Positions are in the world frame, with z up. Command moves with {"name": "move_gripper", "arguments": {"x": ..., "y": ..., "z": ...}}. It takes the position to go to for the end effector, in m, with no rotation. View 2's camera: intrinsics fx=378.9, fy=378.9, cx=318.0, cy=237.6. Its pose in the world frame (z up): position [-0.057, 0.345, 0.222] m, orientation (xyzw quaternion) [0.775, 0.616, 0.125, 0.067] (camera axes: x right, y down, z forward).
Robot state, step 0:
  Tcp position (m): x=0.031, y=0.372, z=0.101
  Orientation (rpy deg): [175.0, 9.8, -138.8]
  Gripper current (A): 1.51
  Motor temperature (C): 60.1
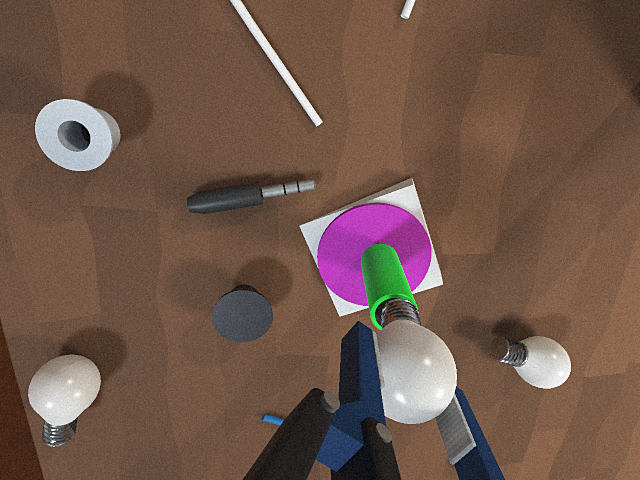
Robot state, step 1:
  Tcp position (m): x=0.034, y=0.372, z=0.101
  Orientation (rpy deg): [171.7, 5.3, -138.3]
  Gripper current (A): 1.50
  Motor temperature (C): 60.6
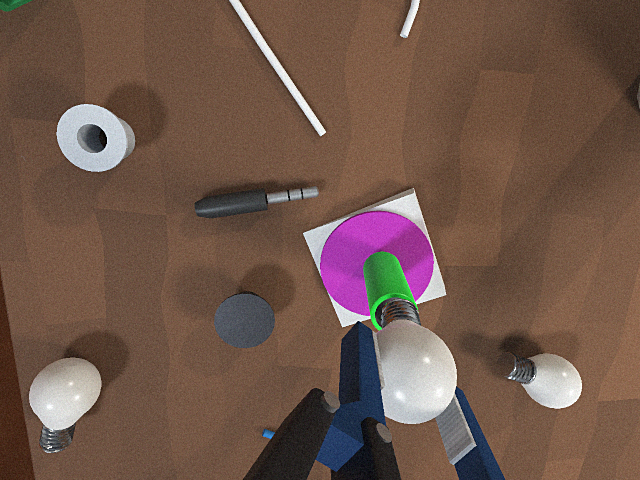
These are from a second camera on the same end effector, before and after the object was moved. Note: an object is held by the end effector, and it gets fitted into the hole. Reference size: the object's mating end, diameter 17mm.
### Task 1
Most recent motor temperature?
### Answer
60.6 C
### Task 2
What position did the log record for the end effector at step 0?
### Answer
x=0.031, y=0.372, z=0.101
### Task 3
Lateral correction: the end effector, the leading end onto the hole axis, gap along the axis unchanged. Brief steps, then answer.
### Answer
Now at x=0.034, y=0.372, z=0.101
Move by x=0.002, y=-0.002, z=0.000
x: 0.034 + 0.002 = 0.036
y: 0.372 - 0.002 = 0.370
z: 0.101 + 0.000 = 0.101
So: {"name": "move_gripper", "arguments": {"x": 0.036, "y": 0.370, "z": 0.101}}
